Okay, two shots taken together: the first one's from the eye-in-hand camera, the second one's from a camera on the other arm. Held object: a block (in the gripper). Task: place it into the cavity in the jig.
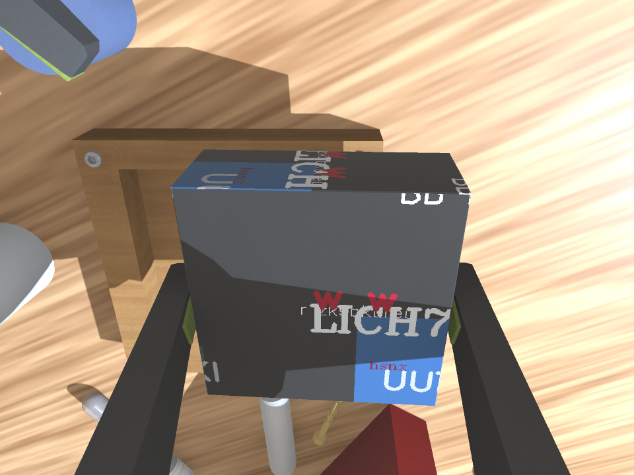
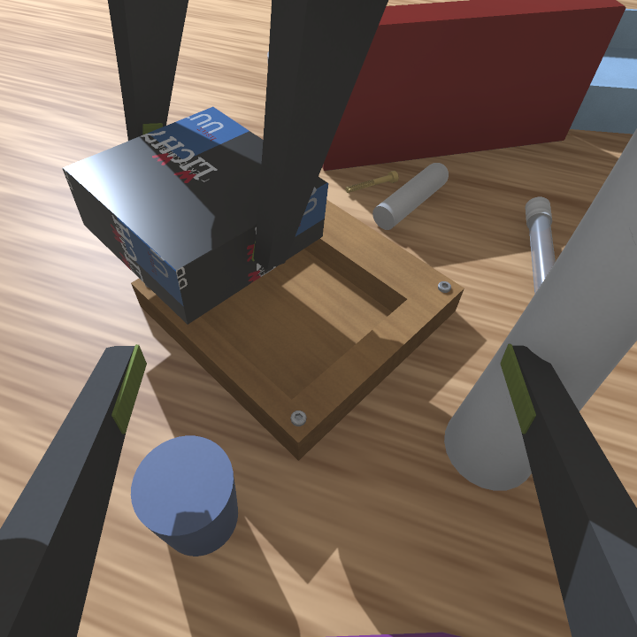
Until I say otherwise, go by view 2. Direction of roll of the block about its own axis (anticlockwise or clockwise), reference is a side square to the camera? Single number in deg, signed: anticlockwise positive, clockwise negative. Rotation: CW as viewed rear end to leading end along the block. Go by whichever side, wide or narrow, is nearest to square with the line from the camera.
33

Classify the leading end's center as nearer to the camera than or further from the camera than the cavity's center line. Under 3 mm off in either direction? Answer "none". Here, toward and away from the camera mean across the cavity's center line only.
further

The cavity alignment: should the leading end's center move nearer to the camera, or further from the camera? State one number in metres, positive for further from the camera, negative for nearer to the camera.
-0.0184

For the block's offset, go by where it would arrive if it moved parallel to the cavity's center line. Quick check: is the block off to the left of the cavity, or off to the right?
It's off to the left.

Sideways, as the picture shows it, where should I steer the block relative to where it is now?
Further right

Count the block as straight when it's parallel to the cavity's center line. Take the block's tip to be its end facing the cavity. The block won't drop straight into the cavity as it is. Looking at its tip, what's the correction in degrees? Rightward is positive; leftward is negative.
+3°

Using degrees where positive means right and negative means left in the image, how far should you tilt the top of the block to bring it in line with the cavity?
-3°
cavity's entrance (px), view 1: (227, 257)
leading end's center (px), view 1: (324, 255)
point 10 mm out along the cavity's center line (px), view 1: (220, 273)
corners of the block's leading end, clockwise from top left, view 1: (203, 149), (449, 152), (423, 342), (228, 334)
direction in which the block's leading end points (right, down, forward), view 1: [0.07, -0.49, 0.87]
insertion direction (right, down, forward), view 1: [0.04, -0.46, 0.89]
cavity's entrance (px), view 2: (294, 298)
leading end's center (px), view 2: (205, 231)
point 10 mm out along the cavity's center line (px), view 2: (293, 279)
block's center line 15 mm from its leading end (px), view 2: (200, 197)
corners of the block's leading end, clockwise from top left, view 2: (84, 225), (218, 161), (322, 237), (187, 325)
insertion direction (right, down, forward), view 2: [-0.03, 0.61, 0.79]
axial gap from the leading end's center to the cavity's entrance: 0.0197 m
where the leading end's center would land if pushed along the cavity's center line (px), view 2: (213, 270)
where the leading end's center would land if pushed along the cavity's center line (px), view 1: (325, 224)

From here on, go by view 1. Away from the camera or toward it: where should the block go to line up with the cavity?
Away from it

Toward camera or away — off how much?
20.3 mm toward the camera.
